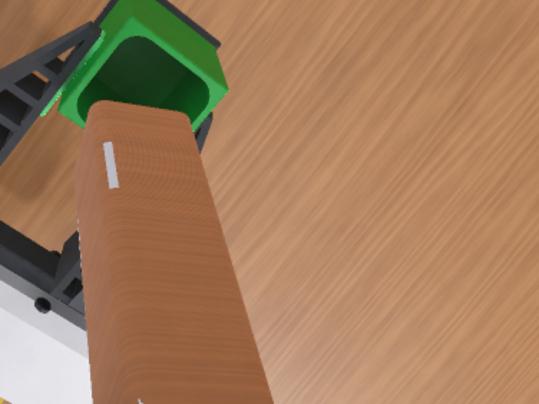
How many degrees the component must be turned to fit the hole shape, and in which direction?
24° clockwise
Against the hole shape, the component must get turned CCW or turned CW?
CW
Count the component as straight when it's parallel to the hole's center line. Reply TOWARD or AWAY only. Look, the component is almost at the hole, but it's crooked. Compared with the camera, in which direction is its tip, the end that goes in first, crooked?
TOWARD
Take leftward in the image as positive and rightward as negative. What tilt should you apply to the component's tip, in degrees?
-6°
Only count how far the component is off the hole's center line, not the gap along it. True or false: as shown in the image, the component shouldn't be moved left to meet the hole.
True
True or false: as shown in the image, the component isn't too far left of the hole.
False
